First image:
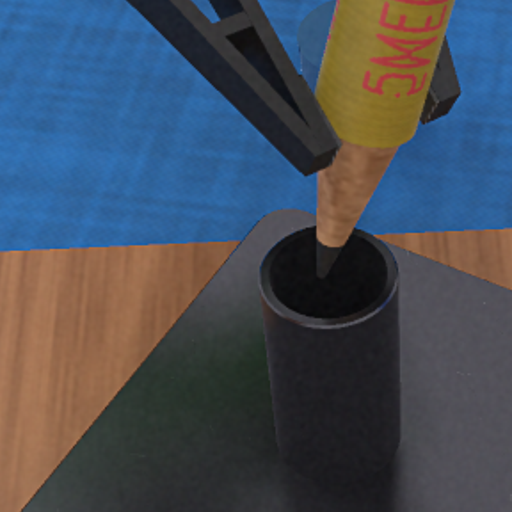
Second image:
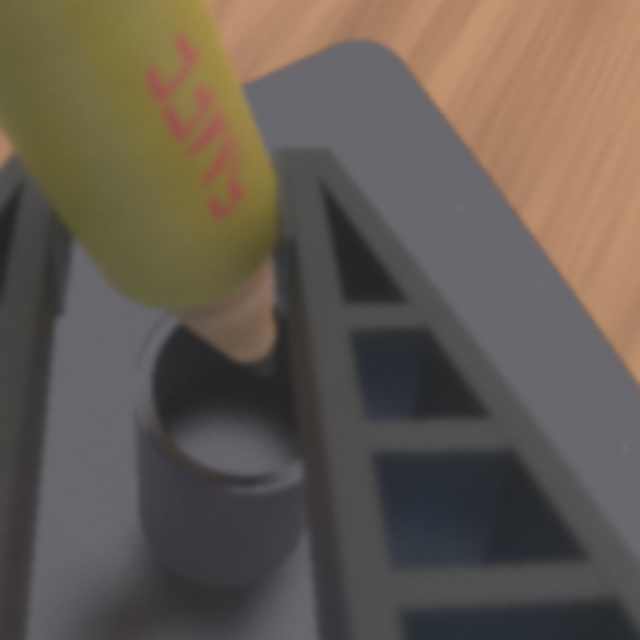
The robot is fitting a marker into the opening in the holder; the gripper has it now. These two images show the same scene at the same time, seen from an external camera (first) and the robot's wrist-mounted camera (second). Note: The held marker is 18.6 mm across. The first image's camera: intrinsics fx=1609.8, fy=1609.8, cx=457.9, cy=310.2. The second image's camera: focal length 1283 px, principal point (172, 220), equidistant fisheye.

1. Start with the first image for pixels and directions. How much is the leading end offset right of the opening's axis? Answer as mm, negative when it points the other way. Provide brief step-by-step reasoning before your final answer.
Leading end at (321, 274), opening at (328, 273)
Gap along the axis ≈ 2.0 mm
Pushed straight in, it lands at (321, 281)
Its miss has a component of 7.6 px left
Scale that way ≈ 5.32 px/mm
Offset = 7.6 / 5.32 = 1.4 mm
Answer: -1.4

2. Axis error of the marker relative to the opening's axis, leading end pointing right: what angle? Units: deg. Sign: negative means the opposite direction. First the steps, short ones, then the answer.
Leading end at (321, 274)
50 mm back along its center line: (381, 51)
If it were straight, that would be at (306, 70)
The difference has a component of 77.0 px right
At about 6.04 px/mm, that's 77.0 / 6.04 = 12.7 mm
Its tail end leans asin(12.7 / 50) = 15° that way, so its leading end points left
Answer: -15

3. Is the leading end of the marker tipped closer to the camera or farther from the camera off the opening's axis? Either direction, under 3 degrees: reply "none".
Closer

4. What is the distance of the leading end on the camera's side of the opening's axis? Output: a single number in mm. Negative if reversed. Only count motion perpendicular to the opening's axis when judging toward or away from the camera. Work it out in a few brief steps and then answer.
The first image: leading end at (321, 274), opening at (328, 273)
The second image: leading end at (265, 370), opening at (245, 384)
Let g be the gap along the axis, d the offset away from the first image's camera, and s the offset to the right in the first image
s ≈ -1.4 mm
In the first image it looks -0.1 mm out along the axis: 0.67 g + 0.74 d = -0.1
In the second image it looks 2.1 mm out along the axis: 0.37 g - 0.88 d + 0.28 s = 2.1
Solving: g = 2.0 mm, d = -2.0 mm
Answer: +2.0

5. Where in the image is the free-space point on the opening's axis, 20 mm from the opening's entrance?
(323, 199)

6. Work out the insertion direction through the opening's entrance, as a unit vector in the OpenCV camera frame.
[-0.02, 0.65, 0.76]

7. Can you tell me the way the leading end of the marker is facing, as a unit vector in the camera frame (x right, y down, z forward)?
[-0.26, 0.73, 0.63]

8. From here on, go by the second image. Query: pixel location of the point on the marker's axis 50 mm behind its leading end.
(144, 143)

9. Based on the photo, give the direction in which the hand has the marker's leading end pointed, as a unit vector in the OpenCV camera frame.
[0.27, 0.48, 0.84]

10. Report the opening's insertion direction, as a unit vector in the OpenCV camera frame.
[-0.02, 0.48, 0.88]

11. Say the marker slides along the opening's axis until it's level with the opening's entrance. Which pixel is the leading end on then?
(264, 376)

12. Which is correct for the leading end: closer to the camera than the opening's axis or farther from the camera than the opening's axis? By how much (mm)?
Farther, 1.5 mm
